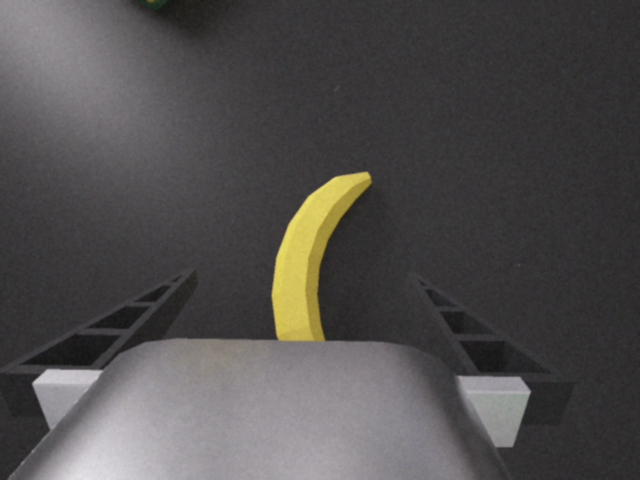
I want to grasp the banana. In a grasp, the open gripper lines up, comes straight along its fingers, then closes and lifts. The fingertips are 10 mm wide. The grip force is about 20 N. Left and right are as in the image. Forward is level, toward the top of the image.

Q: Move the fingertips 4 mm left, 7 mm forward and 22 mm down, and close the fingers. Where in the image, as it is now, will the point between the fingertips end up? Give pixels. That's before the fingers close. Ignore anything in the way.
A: (296, 274)

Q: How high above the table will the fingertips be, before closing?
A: 22 mm

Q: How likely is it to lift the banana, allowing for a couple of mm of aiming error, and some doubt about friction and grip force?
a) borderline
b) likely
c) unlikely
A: a

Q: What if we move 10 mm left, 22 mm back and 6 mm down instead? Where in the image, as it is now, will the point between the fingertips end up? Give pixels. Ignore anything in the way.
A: (280, 323)

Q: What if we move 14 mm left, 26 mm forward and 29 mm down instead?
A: (281, 248)

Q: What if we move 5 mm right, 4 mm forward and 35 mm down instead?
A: (312, 284)

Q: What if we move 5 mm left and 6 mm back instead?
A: (290, 289)
